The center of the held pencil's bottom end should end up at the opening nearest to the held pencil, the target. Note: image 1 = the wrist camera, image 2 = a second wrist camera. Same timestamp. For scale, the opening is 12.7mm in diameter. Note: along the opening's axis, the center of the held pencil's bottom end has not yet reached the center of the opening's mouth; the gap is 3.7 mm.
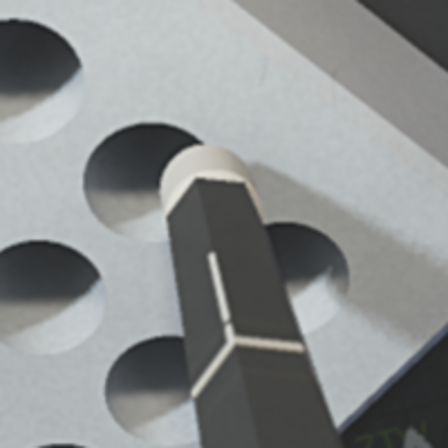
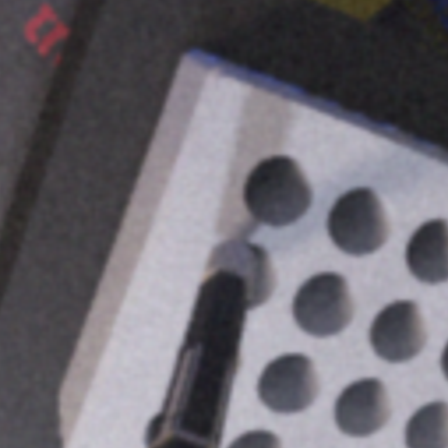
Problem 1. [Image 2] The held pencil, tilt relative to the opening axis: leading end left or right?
right
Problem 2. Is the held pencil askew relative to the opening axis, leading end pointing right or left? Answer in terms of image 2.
right
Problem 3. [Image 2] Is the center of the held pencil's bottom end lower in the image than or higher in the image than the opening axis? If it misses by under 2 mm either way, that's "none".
higher
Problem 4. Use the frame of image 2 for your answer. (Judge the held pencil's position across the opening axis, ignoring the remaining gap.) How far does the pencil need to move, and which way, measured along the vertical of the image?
4 mm toward the bottom
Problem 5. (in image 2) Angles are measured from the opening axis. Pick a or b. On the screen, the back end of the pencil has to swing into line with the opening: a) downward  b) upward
b
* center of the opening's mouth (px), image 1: (151, 182)
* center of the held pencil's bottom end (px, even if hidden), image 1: (206, 189)
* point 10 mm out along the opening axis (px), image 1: (153, 241)
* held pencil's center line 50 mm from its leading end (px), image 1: (249, 357)
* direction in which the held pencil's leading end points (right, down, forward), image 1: [0.01, -0.03, 1.00]
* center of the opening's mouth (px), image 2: (244, 277)
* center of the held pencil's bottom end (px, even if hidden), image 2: (232, 261)
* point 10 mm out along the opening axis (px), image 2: (257, 296)
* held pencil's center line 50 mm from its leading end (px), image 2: (192, 419)
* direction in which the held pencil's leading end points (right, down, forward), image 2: [0.30, -0.47, 0.83]
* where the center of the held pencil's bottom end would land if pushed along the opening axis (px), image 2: (227, 254)
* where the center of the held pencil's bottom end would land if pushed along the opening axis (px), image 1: (205, 168)
